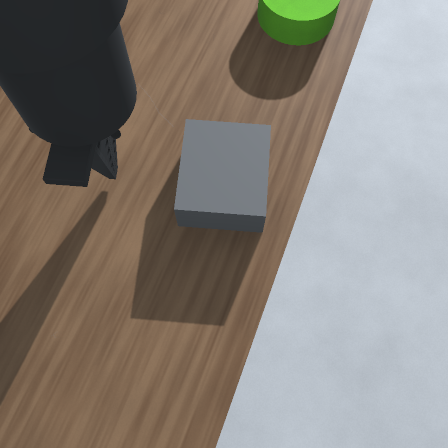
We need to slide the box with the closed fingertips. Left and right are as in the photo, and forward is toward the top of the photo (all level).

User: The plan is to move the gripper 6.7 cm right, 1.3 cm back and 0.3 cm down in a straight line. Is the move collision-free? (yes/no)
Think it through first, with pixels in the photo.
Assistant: Path of the gripper's tip: (113, 173) to (215, 193)
Height above the table: 0.7 cm to 0.3 cm
After 4.1 cm, a finger hits the box at (179, 170).
Answer: no
